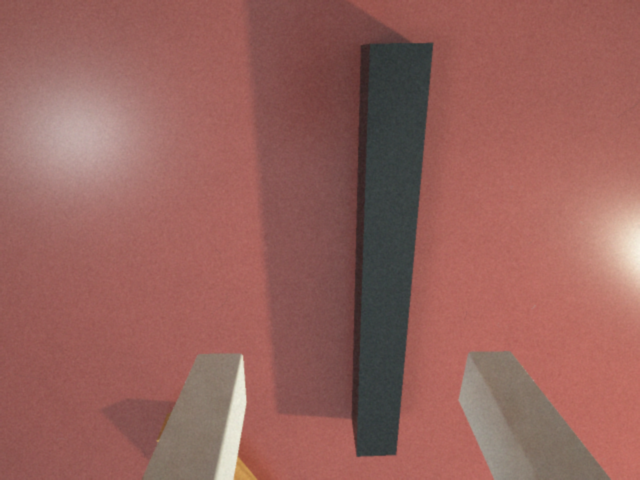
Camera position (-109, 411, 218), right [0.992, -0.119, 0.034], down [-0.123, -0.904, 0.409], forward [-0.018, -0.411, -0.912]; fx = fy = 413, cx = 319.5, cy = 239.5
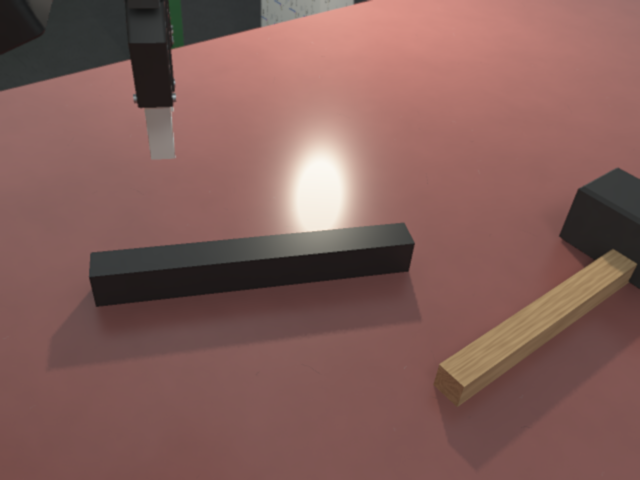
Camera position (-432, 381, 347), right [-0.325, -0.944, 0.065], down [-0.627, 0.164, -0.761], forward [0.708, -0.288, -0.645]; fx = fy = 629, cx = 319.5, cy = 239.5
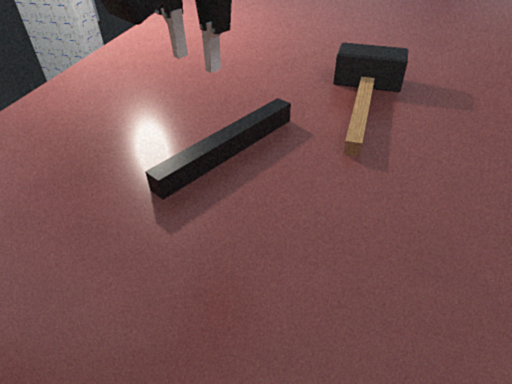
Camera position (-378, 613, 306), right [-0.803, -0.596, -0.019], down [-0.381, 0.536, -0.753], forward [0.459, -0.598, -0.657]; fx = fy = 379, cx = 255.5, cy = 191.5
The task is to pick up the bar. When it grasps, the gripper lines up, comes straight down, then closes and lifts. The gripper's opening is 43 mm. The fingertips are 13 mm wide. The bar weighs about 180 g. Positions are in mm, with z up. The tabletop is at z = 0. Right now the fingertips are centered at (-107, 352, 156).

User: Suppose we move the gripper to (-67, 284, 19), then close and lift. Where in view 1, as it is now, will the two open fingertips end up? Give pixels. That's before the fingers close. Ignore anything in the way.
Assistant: (370, 288) and (446, 288)

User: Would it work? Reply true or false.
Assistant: false

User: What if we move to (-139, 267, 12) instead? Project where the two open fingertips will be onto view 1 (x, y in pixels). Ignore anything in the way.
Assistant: (251, 321) and (323, 321)

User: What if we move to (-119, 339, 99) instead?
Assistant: (240, 290) and (369, 290)

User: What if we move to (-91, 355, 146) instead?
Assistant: (323, 327) and (522, 325)
